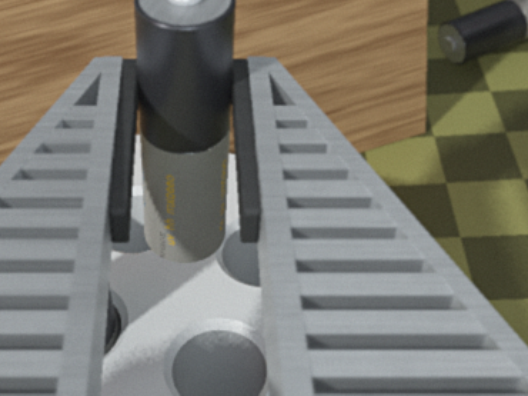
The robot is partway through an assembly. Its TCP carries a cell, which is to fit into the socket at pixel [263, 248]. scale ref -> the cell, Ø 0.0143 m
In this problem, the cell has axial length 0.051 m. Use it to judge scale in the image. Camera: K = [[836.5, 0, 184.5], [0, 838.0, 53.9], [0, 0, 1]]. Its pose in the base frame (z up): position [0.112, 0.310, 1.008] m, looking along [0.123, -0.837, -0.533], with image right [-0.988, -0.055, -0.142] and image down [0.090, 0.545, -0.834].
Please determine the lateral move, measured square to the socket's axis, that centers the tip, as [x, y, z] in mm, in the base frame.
[-14.0, -10.7, -0.9]
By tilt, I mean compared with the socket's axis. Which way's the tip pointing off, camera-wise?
Away from the camera.
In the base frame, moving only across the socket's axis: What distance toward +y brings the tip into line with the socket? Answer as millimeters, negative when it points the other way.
-11
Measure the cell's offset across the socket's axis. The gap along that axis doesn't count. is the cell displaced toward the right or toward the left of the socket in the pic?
toward the left
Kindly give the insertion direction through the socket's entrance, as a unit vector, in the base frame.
[0.09, -0.03, -1.00]
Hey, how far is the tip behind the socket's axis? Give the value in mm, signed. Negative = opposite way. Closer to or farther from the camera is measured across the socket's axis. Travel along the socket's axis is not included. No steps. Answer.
-10
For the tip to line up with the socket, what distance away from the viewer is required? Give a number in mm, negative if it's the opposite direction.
10
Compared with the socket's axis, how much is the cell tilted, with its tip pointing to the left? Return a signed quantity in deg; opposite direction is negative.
3
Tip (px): (184, 231)
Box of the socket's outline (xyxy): [221, 218, 305, 281]
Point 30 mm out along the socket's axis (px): (262, 130)
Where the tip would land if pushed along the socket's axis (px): (189, 291)
